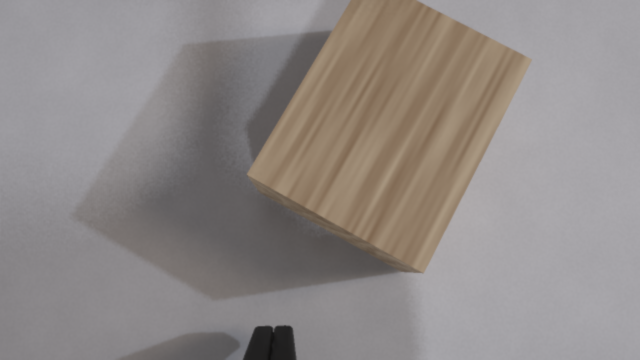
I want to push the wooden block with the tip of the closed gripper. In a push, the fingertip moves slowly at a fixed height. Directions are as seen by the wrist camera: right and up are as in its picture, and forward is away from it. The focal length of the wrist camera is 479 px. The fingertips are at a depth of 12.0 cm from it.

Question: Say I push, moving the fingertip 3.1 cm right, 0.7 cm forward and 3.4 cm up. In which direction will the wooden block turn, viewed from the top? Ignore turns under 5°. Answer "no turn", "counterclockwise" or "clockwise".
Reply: counterclockwise
